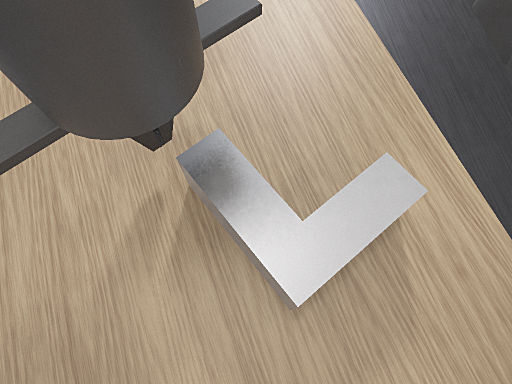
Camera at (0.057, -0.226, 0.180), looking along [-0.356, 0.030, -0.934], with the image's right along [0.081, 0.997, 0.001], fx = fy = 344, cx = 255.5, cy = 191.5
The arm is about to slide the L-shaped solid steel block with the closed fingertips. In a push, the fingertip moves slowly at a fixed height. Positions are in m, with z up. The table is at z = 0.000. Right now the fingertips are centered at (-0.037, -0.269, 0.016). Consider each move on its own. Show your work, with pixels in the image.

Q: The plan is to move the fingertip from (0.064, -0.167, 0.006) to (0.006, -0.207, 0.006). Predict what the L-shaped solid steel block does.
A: Center of mass: (293, 218)
Path: (379, 327) to (282, 216)
Looking along the push, its line passes 0.001 m left of the center of mass.
That leaves almost no lever to turn it.
Answer: It slides along with almost no turn.

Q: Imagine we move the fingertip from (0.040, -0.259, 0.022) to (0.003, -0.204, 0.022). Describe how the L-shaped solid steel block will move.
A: Center of mass: (293, 218)
Path: (178, 288) to (290, 200)
Looking along the push, its line passes 0.007 m left of the center of mass.
Pushing on the left turns it clockwise.
Answer: It slides, and turns clockwise by about 10° (seen from above).
